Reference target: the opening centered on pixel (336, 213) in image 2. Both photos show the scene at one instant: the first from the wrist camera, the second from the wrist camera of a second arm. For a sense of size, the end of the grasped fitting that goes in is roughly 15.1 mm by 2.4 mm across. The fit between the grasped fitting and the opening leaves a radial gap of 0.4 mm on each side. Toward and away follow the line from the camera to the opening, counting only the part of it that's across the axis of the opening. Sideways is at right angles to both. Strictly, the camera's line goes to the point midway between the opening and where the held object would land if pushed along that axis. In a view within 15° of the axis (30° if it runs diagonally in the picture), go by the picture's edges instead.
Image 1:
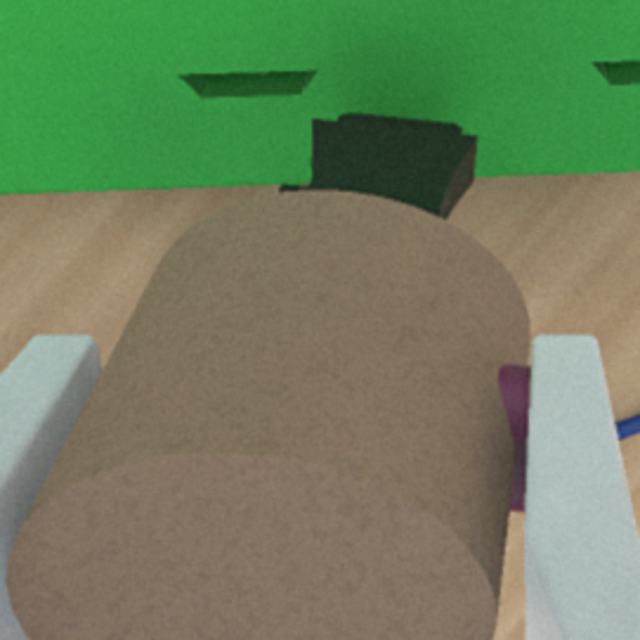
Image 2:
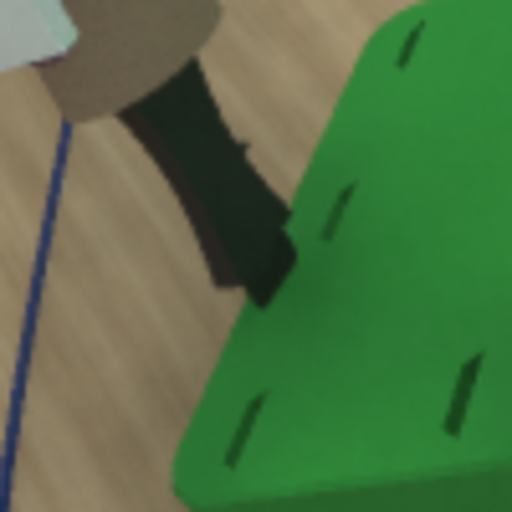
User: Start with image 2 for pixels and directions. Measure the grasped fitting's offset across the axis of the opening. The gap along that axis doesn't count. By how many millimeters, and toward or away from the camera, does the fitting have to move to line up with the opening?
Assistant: 9.7 mm away from the camera.
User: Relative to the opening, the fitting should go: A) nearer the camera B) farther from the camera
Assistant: B
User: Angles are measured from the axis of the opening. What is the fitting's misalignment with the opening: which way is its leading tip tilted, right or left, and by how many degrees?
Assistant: Left, 7 degrees
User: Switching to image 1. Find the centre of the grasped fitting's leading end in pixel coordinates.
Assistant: (402, 125)
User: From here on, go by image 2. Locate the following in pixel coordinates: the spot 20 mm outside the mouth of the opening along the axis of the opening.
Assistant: (275, 132)
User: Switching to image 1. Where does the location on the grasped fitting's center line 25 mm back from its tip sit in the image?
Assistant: (375, 212)
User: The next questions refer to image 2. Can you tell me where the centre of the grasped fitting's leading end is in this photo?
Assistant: (276, 286)
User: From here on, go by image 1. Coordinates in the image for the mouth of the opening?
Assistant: (249, 84)
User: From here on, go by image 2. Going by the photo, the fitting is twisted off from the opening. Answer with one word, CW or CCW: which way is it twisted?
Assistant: CW
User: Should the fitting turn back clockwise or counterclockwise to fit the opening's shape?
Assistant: counterclockwise
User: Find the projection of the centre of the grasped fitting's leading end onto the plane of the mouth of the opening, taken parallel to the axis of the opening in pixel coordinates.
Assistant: (280, 291)
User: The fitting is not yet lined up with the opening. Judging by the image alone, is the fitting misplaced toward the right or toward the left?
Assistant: Toward the left
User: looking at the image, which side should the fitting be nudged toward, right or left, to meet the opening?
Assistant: right
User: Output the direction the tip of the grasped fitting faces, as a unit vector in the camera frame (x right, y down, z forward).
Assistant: [0.41, 0.76, 0.51]
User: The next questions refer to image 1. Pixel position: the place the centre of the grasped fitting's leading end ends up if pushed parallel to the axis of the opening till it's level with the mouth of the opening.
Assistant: (402, 120)
